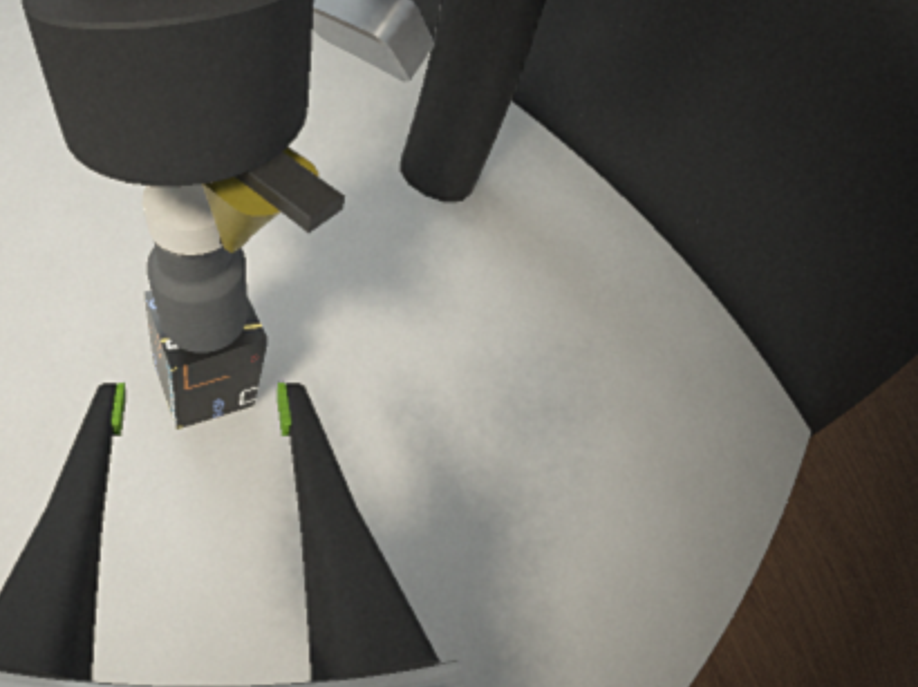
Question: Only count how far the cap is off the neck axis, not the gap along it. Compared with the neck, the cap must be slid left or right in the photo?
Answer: Left
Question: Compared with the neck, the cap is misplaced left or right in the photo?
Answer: Right
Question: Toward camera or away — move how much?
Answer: 2 mm away from the camera.
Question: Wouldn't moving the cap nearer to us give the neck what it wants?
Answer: No
